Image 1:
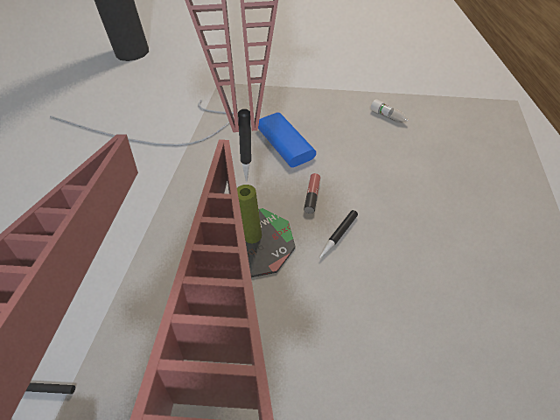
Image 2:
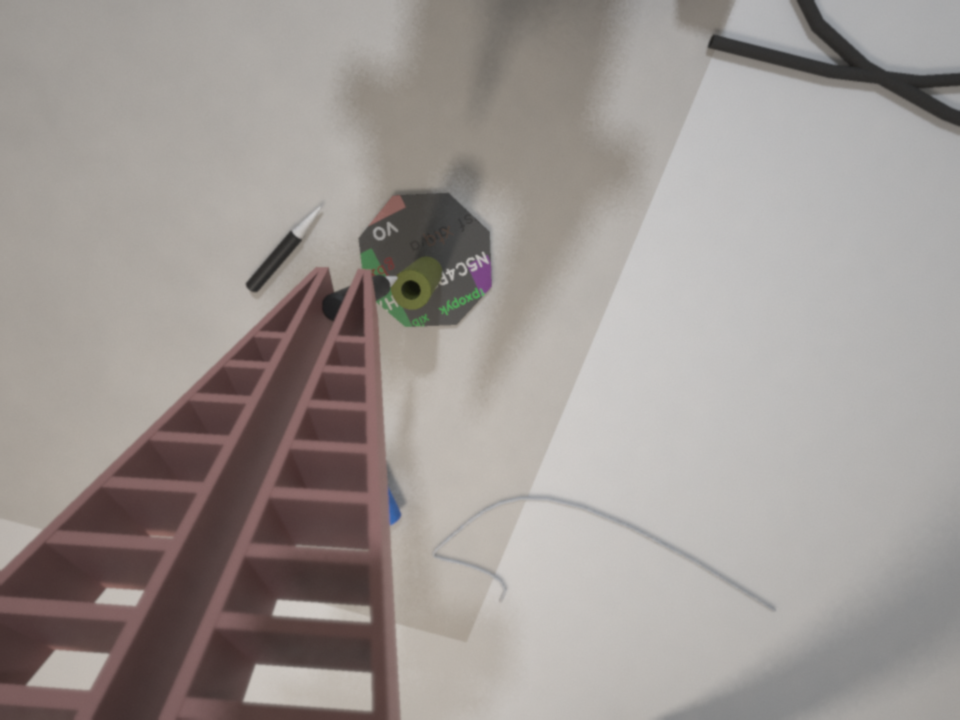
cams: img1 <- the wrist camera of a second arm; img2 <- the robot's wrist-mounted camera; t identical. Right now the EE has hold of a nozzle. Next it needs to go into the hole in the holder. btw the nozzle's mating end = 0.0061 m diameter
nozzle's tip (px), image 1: [246, 181]
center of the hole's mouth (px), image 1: [245, 192]
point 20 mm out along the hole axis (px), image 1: [242, 173]
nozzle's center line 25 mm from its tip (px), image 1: [245, 155]
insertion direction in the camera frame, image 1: [0.04, 0.63, 0.77]
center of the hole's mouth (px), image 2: [410, 290]
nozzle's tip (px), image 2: [395, 278]
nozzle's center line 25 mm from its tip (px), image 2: [375, 287]
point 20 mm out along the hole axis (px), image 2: [403, 298]
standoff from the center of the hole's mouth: 19.5 mm
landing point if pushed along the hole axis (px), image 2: [404, 271]
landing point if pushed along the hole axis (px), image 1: [249, 198]
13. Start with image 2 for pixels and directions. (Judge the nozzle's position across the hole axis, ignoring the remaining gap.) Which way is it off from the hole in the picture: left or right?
Left
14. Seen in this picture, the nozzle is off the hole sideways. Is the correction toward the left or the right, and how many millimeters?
Toward the right, 2.5 mm
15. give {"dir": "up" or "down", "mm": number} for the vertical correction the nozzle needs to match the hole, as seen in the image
{"dir": "down", "mm": 7.7}
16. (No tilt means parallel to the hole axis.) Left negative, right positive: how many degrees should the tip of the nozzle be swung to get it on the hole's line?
-5°
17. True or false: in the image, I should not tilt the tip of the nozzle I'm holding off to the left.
False
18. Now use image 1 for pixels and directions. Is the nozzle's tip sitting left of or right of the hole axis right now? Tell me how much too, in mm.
2.3 mm right
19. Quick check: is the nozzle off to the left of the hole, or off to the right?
It's off to the right.
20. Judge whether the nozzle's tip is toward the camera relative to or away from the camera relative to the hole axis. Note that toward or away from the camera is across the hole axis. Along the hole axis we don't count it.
toward
